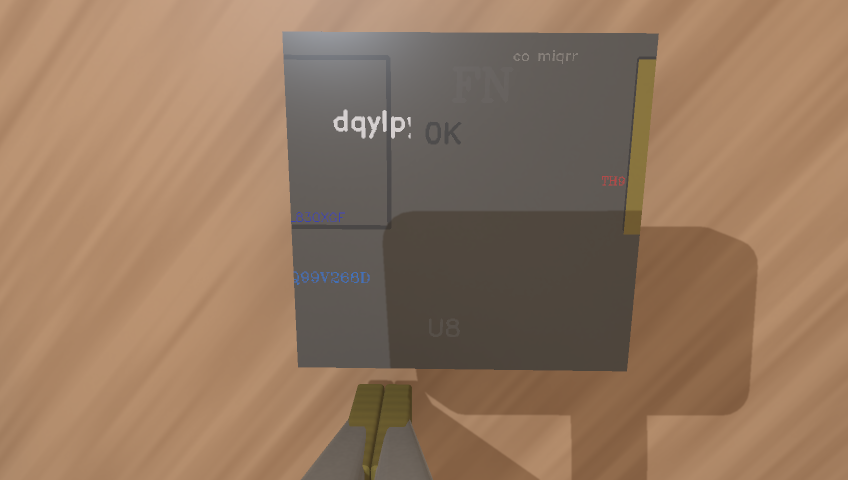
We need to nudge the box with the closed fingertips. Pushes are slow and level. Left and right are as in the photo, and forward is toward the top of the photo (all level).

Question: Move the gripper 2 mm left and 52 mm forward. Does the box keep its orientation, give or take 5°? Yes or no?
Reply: No

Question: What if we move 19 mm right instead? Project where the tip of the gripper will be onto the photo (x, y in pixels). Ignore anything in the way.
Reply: [470, 422]

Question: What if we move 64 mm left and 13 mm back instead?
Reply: [111, 468]

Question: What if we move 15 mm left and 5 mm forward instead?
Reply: [319, 402]
